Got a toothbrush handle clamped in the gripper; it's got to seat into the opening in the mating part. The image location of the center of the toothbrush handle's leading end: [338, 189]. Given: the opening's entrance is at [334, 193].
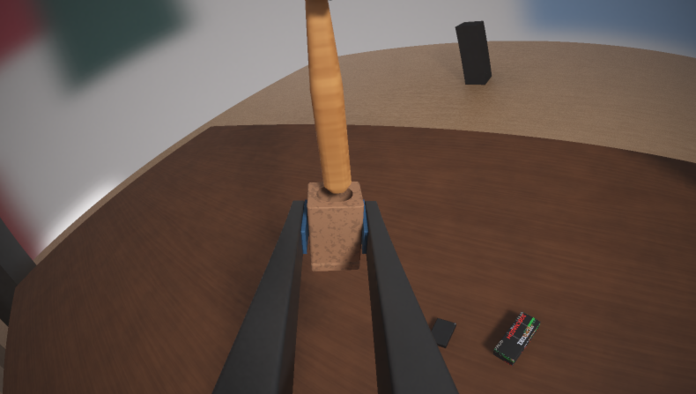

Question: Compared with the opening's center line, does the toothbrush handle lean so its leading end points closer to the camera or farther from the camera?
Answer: Farther
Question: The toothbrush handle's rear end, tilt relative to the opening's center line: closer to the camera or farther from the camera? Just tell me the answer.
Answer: Closer
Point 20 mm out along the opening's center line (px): [334, 156]
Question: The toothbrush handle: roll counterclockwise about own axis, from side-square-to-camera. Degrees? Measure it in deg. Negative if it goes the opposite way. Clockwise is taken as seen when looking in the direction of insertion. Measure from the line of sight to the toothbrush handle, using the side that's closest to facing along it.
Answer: -1
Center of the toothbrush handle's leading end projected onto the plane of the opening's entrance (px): [338, 193]
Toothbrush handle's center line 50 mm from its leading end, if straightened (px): [339, 87]
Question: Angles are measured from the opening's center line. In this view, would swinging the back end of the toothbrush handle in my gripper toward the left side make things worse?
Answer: Yes
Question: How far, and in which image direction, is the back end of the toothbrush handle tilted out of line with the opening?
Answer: 6° to the left
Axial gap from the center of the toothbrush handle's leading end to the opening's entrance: 2.4 mm
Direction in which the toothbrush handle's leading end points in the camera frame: [0.08, 0.78, 0.63]
